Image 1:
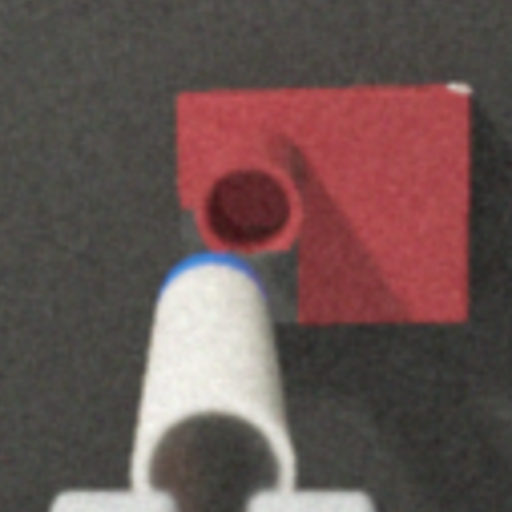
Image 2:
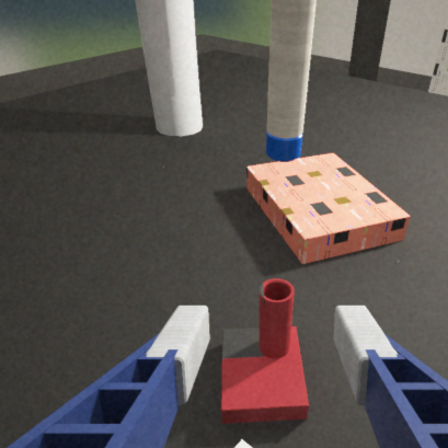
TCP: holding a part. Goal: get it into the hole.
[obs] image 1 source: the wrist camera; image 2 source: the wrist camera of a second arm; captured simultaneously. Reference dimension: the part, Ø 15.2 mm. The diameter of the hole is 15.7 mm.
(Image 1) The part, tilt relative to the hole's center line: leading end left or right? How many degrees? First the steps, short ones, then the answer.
Leading end at [213, 305]
50 mm back along its center line: [213, 399]
If it were straight, that would be at [181, 408]
The difference has a component of 32.4 px right
At about 8.93 px/mm, that's 32.4 / 8.93 = 3.6 mm
Its rear end leans asin(3.6 / 50) = 4° that way, so its leading end points left
So: Left, 4°
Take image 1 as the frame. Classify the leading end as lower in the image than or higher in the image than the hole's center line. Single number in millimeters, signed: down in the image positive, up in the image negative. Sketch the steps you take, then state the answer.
Leading end at [213, 305], hole at [248, 213]
Gap along the axis ≈ 79.0 mm
Pushed straight in, it lands at [244, 208]
Its miss has a component of 4.1 px up in the image
Scale that way ≈ 5.29 px/mm
Offset = 4.1 / 5.29 = 0.8 mm
So: -0.8
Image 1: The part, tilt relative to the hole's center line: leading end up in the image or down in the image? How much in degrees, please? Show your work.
Leading end at [213, 305]
50 mm back along its center line: [213, 399]
If it were straight, that would be at [181, 408]
The difference has a component of 9.7 px up in the image
At about 8.58 px/mm, that's 9.7 / 8.58 = 1.1 mm
Its rear end leans asin(1.1 / 50) = 1° that way, so its leading end points down in the image
So: Down, 1°
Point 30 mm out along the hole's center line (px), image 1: [239, 243]
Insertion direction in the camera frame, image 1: [0.07, -0.32, 0.94]
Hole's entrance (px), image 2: [276, 290]
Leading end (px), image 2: [283, 154]
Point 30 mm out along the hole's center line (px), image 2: [278, 247]
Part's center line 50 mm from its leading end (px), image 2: [292, 20]
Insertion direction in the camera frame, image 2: [-0.02, 0.74, 0.68]
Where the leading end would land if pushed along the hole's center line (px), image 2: [277, 288]
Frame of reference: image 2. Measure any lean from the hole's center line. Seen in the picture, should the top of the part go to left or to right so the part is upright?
left
